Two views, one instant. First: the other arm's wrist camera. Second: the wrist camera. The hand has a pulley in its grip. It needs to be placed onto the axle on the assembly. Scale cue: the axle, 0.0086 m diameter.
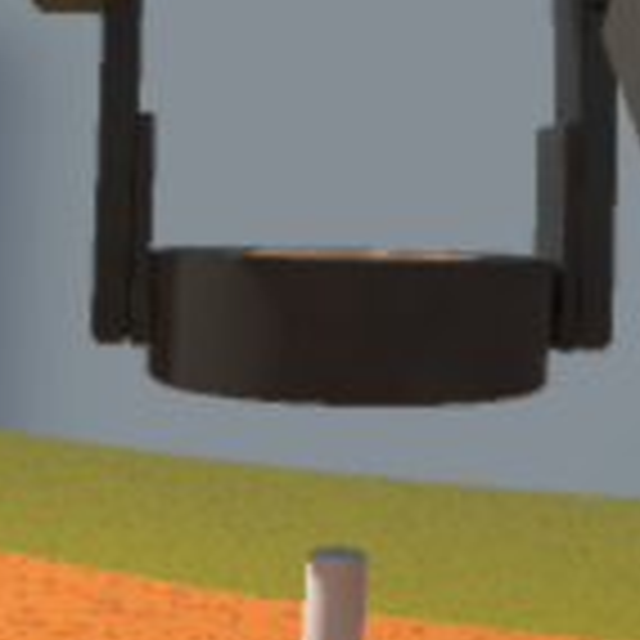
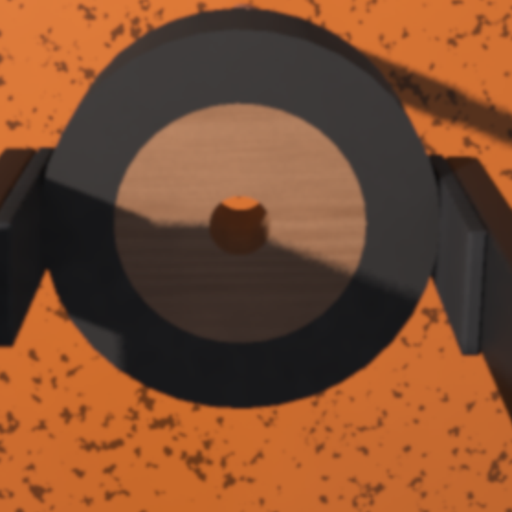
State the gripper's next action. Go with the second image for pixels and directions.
It's lined up and straight, so push it straight on.
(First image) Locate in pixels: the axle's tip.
[338, 552]
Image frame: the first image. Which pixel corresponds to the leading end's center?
[346, 382]
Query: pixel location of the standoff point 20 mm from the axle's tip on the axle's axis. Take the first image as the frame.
[345, 416]
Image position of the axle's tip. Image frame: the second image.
[241, 136]
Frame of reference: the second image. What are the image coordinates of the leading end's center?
[240, 182]
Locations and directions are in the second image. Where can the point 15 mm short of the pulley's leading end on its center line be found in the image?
[240, 217]
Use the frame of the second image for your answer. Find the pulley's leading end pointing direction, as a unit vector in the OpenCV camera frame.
[0.00, -0.18, 0.98]
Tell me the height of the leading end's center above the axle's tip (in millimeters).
25.0 mm
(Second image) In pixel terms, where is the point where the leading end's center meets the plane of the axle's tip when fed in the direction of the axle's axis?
[241, 136]
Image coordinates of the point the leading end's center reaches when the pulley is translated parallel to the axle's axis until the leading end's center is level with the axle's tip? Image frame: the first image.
[338, 552]
